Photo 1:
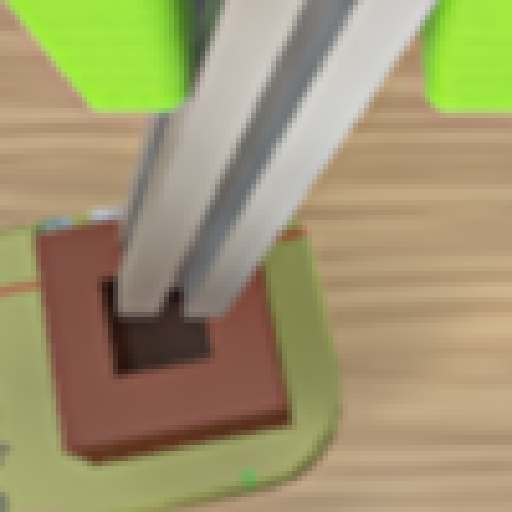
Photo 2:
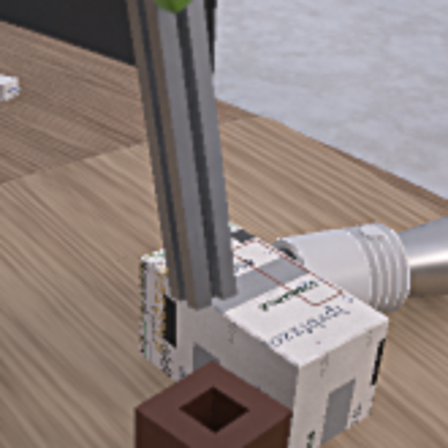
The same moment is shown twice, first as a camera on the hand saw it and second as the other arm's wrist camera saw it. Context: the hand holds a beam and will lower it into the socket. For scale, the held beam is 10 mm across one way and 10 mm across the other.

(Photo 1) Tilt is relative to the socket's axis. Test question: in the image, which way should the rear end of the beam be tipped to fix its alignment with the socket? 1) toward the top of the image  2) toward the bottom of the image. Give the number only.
2
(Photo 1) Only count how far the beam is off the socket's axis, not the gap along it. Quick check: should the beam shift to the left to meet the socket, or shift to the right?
It should shift to the left.
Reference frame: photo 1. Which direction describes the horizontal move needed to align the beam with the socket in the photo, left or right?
Left
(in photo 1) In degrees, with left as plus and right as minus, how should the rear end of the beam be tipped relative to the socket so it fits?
+13°
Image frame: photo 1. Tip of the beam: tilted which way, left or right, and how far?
13° to the left
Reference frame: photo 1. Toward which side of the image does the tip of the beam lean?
Left
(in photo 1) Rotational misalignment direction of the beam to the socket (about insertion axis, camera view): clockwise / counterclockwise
clockwise
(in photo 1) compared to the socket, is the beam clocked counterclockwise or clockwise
clockwise
